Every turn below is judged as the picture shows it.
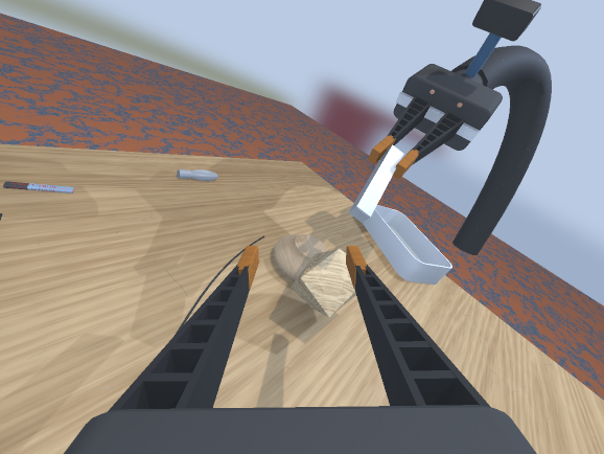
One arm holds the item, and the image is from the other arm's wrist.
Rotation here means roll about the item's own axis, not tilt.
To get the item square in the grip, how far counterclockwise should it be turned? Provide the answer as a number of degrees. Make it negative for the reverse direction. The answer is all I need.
18
